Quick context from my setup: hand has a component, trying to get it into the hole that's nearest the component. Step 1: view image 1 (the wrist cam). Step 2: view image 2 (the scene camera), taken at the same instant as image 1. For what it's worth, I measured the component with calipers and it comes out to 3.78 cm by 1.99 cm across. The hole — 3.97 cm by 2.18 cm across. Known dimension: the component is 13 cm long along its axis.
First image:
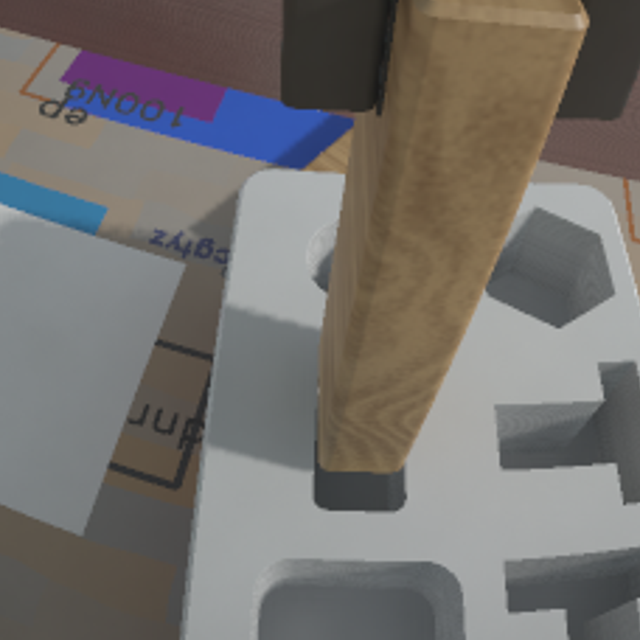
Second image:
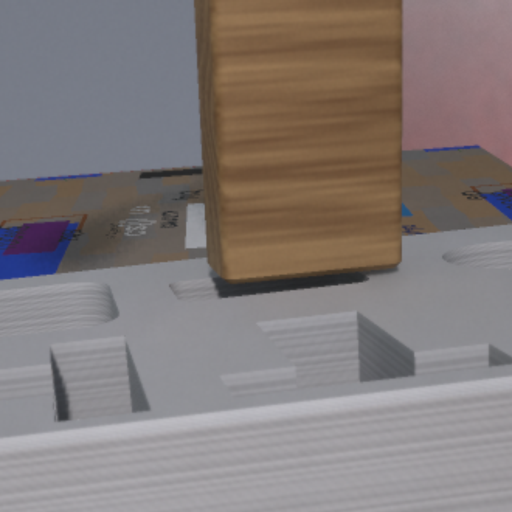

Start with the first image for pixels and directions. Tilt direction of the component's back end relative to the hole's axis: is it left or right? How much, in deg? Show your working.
Leading end at [358, 404]
50 mm back along its center line: [388, 297]
If it were straight, that would be at [379, 301]
The difference has a component of 8.1 px right
At about 5.16 px/mm, that's 8.1 / 5.16 = 1.6 mm
Its back end leans asin(1.6 / 50) = 2° that way, so its leading end points left
So: right, 2 degrees
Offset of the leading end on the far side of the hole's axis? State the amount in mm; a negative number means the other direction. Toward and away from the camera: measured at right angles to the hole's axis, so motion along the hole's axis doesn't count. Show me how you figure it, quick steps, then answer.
The first image: leading end at [358, 404], hole at [360, 436]
The second image: leading end at [302, 267], hole at [266, 282]
Let g be the gap along the axis, d the offset away from the first image's camera, and s the offset to the right in the first image
s ≈ -2.0 mm
In the first image it looks 7.9 mm out along the axis: 0.38 g + 0.93 d + 0.01 s = 7.9
In the second image it looks 2.5 mm out along the axis: 0.98 g - 0.2 s = 2.5
Solving: g = 2.1 mm, d = 7.6 mm
So: 7.6
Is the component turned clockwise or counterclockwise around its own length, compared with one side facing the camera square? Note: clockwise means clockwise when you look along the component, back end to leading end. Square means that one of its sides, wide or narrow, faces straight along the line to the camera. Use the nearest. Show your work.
Across its leading end, its midline runs from [323, 403] to [393, 405]
Square to the camera, that would run from [324, 395] to [393, 413]
So it's rolled about 15° counterclockwise
So: counterclockwise
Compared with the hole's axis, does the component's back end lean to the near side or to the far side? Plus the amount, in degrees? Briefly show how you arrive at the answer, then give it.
If it were straight, the component would be seen about 25° from end-on
It's seen about 26° from end-on
Its back end leans 26 - 25 = 1° to the far side, so its leading end points to the near side
So: far side, 1 degree
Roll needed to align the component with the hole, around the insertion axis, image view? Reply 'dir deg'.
cw 2
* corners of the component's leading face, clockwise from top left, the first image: [323, 343], [390, 345], [397, 469], [323, 468]
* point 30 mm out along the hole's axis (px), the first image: [371, 386]
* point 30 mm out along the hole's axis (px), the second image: [257, 137]
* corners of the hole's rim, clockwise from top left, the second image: [166, 282], [343, 263], [374, 281], [180, 302]
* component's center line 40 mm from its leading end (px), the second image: [297, 71]
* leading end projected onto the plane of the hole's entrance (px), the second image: [302, 277]
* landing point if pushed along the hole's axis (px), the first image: [358, 407]
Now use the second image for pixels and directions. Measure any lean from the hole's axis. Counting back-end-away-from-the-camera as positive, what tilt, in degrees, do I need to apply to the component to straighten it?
2 degrees
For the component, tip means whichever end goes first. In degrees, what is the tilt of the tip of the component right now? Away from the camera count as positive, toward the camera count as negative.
+2°
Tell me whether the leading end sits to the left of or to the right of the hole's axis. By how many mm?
right, 7.7 mm
